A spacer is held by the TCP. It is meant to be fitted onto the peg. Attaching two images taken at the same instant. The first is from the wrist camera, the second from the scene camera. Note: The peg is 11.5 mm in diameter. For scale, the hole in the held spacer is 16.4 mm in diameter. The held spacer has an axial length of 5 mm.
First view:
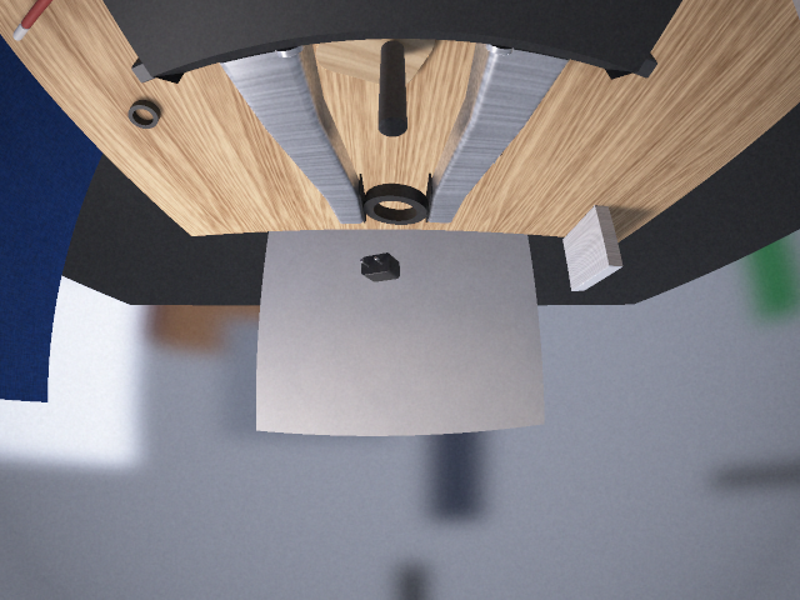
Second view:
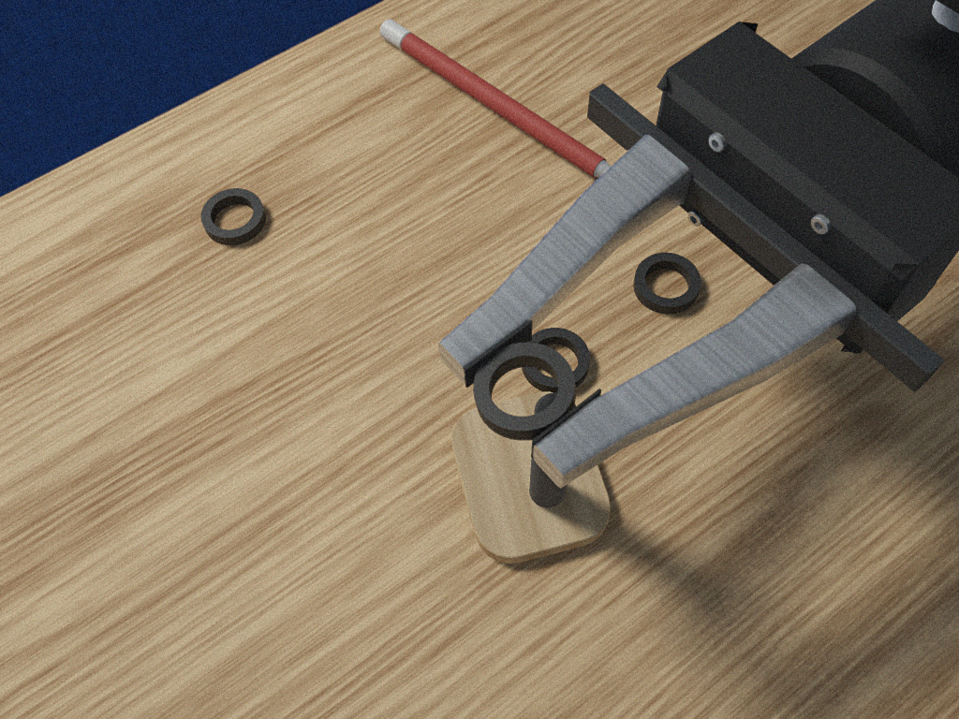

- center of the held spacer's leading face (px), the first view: (396, 199)
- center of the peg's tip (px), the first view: (392, 128)
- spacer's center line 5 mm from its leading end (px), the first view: (395, 211)
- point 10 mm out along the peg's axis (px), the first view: (392, 147)
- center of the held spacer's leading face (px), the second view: (525, 396)
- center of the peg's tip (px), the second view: (556, 410)
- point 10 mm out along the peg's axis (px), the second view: (557, 393)
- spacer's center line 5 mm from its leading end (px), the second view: (523, 385)
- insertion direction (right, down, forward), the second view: [0.02, 0.49, 0.87]
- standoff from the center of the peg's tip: 25.5 mm
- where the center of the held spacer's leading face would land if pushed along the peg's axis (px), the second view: (523, 440)
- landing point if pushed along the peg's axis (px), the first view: (395, 148)

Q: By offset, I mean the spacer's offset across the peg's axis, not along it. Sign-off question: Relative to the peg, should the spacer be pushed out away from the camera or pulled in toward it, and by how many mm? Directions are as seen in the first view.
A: In toward the camera, 12.3 mm

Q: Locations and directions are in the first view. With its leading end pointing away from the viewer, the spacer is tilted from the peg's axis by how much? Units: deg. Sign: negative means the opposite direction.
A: -3

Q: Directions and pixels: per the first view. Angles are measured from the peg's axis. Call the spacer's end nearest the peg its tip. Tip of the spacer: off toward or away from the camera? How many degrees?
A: Toward, 3°

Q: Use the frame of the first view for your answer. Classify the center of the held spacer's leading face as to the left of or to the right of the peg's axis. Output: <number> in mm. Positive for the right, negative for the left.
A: +1.2

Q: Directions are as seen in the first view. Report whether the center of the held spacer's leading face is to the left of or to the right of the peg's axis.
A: right

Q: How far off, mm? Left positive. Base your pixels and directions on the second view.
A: 7.9 mm
